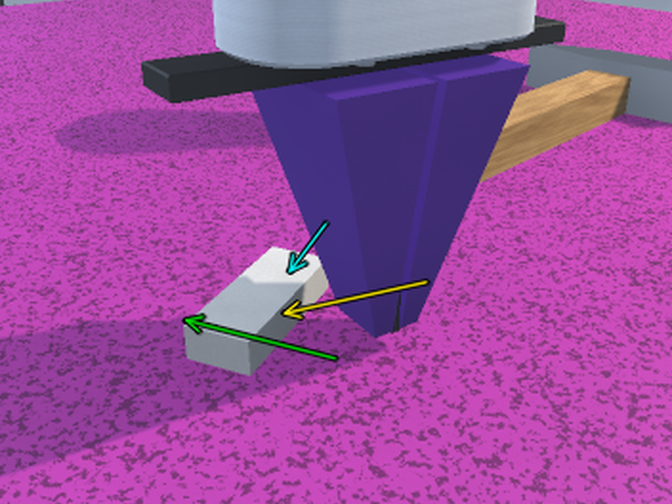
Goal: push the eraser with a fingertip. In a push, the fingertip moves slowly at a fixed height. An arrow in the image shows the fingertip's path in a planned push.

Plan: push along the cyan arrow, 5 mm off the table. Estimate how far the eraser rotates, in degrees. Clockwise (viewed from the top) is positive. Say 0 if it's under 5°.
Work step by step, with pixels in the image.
The push goes from [326, 223] to [290, 271].
In the image, it goes mostly down.
The center of mass is at [262, 304].
The push's line passes through the center of mass.
Pushing down, through the center of mass, slides it with almost no turn.
Answer: 0
